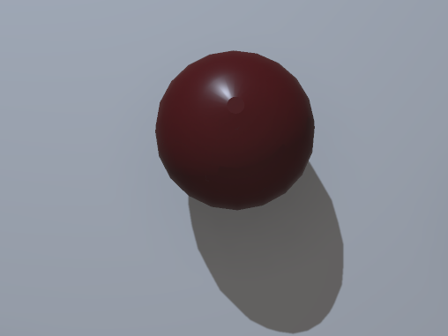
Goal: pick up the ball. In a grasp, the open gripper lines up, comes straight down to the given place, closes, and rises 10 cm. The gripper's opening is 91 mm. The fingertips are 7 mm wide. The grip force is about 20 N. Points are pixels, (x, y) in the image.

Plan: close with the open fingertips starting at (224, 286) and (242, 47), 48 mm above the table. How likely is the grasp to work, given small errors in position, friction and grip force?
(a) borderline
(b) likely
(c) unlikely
a
